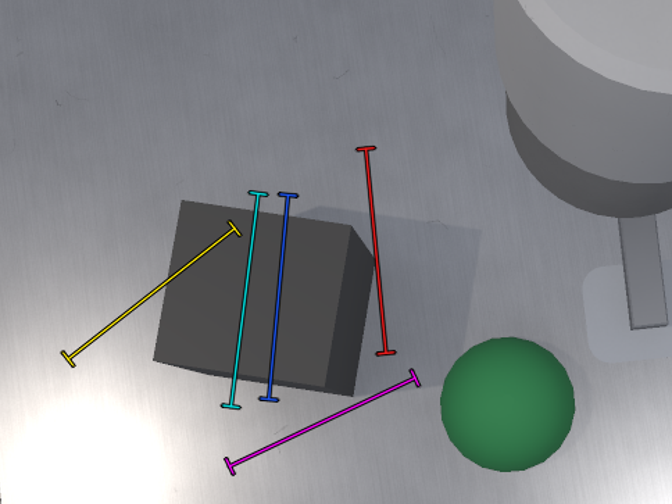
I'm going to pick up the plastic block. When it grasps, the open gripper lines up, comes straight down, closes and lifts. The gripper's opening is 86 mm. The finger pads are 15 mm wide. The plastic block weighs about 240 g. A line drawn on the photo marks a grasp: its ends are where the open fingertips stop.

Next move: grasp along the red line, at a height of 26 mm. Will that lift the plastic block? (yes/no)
no
